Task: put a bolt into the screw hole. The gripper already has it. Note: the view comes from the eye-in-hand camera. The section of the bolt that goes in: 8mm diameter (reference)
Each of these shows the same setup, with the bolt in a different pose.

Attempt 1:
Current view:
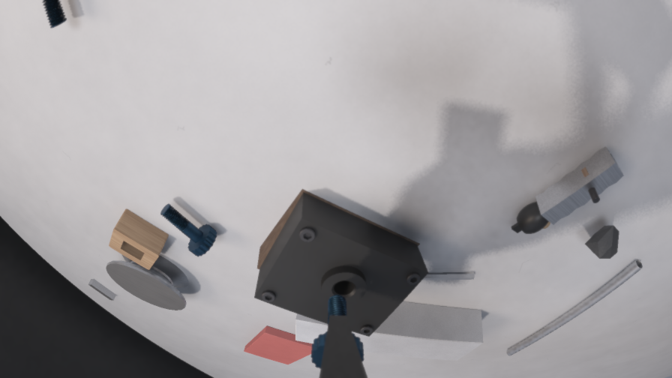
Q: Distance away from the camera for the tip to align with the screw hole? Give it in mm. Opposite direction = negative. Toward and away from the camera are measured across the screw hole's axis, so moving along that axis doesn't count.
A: 1
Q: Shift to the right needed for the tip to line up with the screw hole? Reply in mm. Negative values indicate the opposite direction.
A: 3
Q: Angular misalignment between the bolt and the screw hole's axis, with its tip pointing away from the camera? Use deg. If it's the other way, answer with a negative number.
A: 4
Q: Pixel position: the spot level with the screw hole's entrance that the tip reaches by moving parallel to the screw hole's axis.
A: (336, 288)
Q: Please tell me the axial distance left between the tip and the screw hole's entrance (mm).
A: 8 mm

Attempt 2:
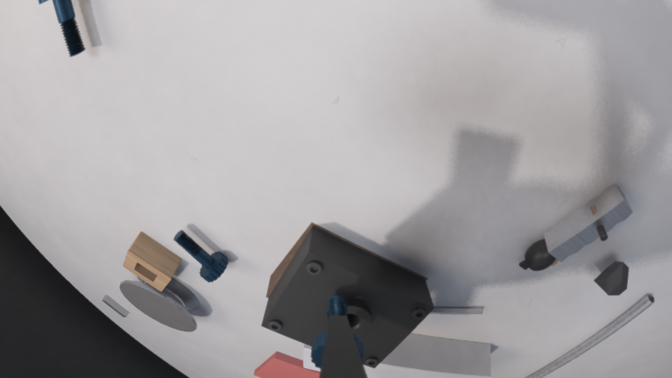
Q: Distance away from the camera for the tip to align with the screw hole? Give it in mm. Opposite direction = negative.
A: 13
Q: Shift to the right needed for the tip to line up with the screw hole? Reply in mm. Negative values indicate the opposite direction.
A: 5
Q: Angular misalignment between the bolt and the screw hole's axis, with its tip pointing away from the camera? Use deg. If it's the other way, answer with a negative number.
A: 0
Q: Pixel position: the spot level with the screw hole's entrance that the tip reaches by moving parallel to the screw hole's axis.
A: (338, 300)
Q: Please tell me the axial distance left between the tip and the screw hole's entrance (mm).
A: 0 mm

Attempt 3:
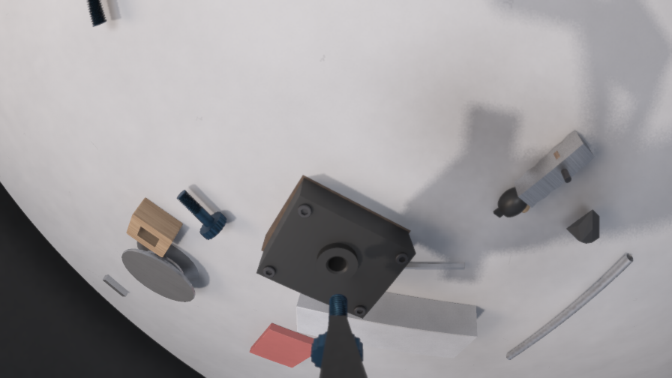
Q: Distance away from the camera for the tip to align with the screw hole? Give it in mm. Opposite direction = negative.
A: 0
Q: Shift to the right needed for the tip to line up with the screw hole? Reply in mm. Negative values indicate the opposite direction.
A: 0
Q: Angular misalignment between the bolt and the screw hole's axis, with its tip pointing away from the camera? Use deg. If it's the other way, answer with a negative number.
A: -1
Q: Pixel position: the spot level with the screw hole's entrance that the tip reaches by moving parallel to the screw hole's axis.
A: (338, 265)
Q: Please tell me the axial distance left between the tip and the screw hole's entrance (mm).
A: 26 mm

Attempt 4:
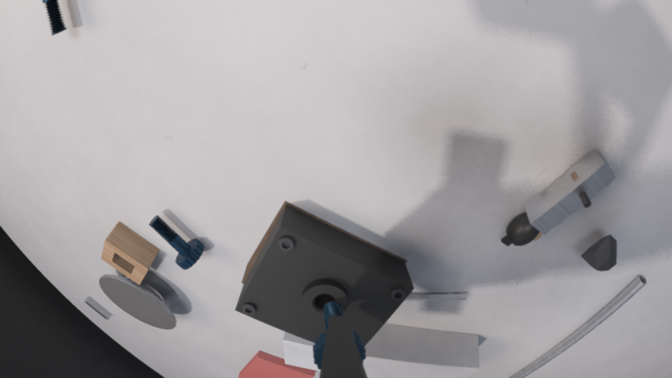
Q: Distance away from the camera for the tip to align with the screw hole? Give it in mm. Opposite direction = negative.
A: -2
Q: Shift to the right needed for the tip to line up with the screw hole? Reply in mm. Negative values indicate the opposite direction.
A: -3
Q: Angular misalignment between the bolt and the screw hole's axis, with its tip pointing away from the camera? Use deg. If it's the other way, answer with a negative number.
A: 6
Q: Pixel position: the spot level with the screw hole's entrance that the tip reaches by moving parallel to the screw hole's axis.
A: (332, 307)
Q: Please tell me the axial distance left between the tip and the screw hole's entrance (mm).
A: 1 mm
